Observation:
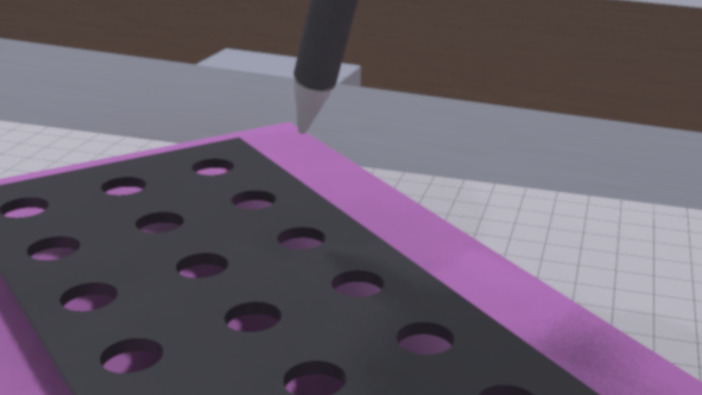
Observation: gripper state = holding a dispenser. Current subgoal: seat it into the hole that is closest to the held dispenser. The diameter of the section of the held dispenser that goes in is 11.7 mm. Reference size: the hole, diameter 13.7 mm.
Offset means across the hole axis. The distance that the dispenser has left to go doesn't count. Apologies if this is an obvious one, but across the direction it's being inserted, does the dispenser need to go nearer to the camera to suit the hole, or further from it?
nearer
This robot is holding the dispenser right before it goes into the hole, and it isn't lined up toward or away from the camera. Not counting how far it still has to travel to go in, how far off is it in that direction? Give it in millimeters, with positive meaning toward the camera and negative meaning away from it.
-1.9 mm
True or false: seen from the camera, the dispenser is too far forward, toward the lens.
False
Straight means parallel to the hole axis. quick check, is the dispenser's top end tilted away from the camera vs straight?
no
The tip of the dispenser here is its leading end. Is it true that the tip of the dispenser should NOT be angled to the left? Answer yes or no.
yes
